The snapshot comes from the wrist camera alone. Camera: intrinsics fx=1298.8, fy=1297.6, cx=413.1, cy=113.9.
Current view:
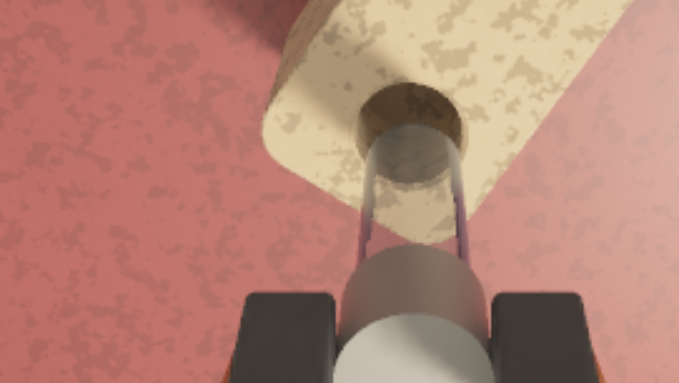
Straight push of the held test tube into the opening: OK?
Yes. It's lined up and straight, so push it straight in.
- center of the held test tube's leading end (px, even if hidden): [413, 165]
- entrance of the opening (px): [408, 136]
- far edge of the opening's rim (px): [408, 185]
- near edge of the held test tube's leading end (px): [413, 125]
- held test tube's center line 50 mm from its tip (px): [413, 360]
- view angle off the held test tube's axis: 23.1°
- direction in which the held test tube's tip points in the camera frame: [0.00, -0.36, 0.93]
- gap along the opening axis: 11.8 mm
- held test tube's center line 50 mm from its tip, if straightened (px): [413, 359]
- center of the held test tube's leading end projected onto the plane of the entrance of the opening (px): [413, 133]
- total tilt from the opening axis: 0.1°
